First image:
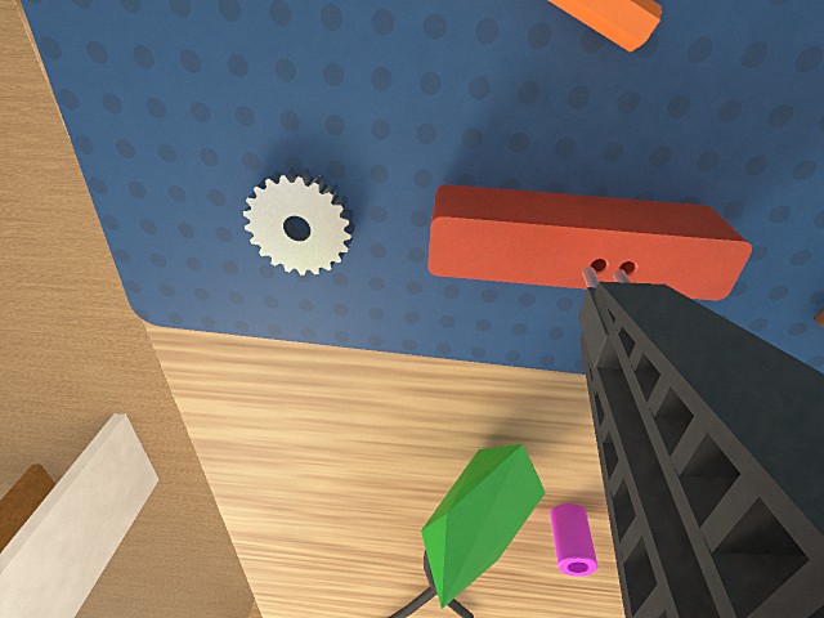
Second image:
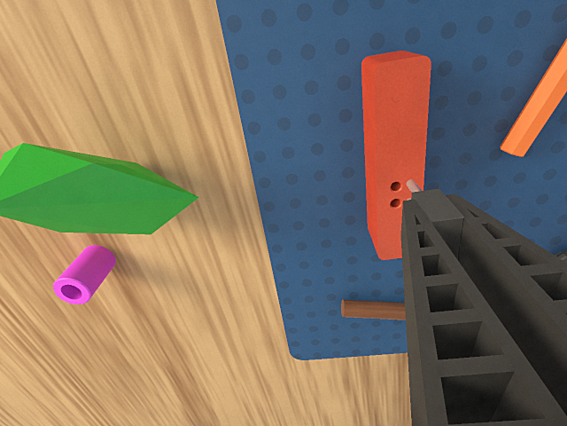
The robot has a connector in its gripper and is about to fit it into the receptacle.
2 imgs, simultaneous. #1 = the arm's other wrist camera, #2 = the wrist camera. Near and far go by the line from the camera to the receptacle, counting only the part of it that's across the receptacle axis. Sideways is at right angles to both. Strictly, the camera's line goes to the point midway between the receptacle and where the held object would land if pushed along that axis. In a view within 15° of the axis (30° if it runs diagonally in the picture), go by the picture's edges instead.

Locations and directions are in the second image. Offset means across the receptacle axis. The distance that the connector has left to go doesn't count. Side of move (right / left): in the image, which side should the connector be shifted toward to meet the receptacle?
Left
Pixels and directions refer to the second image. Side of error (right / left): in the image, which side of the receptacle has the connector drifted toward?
Right
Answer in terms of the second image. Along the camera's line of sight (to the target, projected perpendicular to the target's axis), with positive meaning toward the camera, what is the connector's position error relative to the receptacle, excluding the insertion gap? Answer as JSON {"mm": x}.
{"mm": 4}
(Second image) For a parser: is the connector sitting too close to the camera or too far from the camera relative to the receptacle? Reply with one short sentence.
It is too close to the camera.
